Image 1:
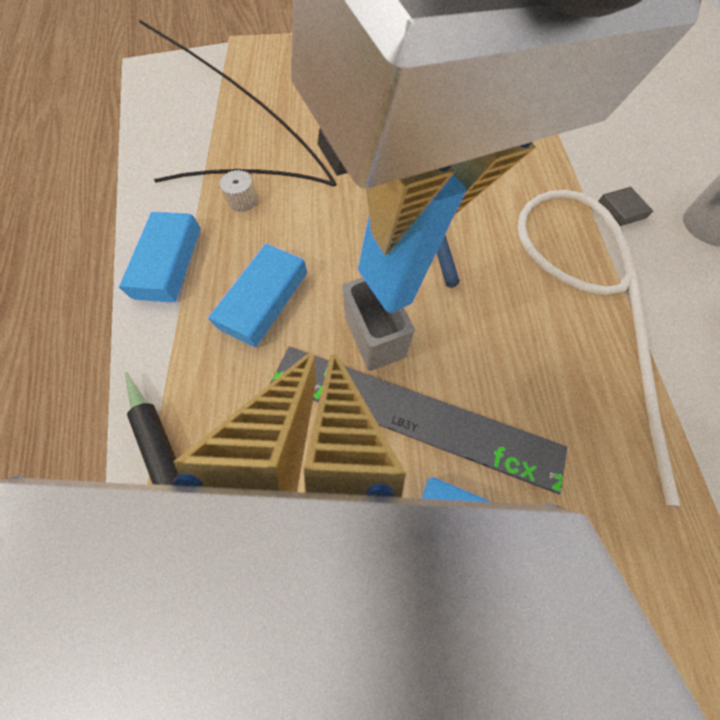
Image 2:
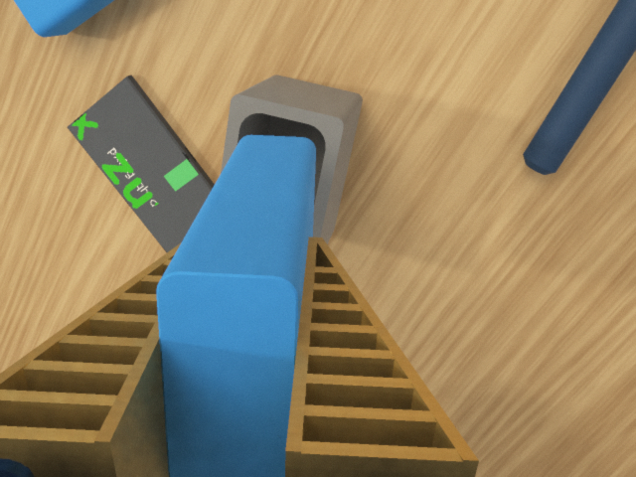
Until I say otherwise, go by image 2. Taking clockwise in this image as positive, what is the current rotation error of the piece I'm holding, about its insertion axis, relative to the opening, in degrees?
-9°
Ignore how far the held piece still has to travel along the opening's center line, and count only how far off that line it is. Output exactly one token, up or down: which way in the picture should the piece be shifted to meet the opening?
down
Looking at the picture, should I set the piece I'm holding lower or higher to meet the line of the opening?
lower
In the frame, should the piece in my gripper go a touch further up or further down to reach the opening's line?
down
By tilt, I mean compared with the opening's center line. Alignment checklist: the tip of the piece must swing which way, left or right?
right
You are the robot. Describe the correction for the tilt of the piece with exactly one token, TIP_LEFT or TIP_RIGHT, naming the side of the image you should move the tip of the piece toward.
TIP_RIGHT
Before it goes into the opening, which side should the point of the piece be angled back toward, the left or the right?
It should be angled back toward the right.
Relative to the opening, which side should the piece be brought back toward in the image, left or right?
Left
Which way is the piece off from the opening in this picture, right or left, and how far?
Right, 5.1 mm
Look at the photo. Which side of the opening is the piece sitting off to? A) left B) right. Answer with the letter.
B
